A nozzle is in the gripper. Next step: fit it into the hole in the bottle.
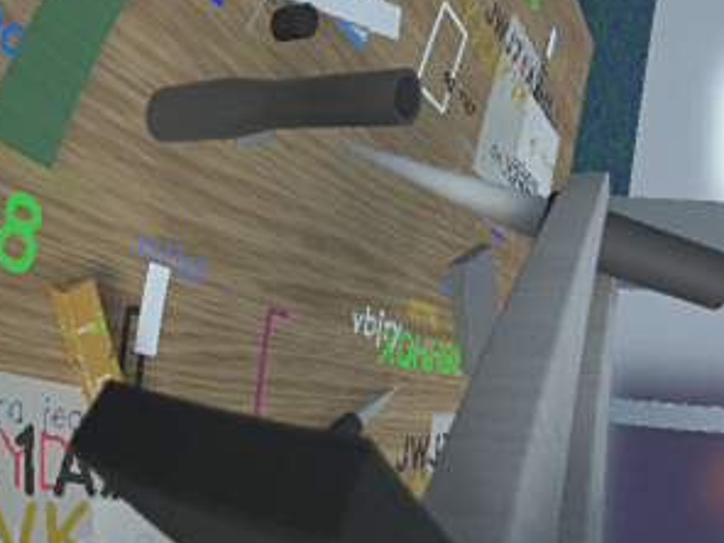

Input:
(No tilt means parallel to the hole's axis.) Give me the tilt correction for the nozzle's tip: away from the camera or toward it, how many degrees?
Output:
Away from the camera, 19°
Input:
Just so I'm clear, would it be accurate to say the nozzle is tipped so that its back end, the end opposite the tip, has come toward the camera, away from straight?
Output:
No
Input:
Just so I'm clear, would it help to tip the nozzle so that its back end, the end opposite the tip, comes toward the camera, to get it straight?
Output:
Yes
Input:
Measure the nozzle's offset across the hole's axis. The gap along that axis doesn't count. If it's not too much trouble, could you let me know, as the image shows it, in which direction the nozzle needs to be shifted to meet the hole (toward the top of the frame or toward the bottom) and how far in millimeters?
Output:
Toward the top of the frame, 12.6 mm
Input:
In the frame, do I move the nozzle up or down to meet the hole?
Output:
up
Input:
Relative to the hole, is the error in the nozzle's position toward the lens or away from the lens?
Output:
Toward the lens
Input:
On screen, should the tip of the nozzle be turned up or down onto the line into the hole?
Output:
down
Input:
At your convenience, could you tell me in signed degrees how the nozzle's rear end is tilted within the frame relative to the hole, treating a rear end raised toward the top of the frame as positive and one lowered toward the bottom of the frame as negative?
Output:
-20°
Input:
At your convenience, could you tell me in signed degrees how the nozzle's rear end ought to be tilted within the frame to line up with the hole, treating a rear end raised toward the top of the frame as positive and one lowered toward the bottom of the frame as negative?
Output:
+20°
